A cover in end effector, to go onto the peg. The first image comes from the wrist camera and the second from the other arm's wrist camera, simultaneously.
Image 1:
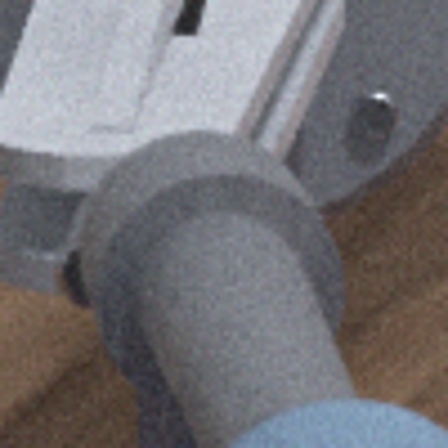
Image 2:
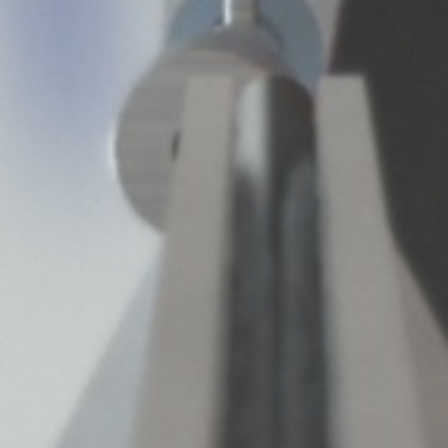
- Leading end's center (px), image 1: (197, 245)
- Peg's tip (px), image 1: (91, 272)
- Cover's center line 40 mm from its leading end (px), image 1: (289, 443)
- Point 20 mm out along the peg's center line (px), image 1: (61, 349)
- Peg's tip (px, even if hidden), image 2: (275, 108)
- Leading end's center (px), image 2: (209, 150)
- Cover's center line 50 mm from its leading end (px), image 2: (240, 58)
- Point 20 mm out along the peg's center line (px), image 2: (275, 21)
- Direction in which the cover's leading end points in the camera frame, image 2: [-0.02, 0.09, -1.00]
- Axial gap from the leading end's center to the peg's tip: 12.9 mm
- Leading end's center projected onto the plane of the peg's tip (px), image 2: (204, 215)
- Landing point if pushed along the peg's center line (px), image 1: (209, 201)
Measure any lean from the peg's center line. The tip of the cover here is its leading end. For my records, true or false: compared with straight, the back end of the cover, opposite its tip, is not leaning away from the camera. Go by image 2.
False
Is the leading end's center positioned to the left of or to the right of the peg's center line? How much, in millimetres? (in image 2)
Left, 4.8 mm
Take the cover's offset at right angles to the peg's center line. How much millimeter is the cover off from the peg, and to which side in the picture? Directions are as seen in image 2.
4.8 mm to the left
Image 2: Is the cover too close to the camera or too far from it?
Too far
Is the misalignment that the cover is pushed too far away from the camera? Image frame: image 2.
Yes
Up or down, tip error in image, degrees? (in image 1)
Up 2°
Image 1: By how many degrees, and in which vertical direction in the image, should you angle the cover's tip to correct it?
2° down
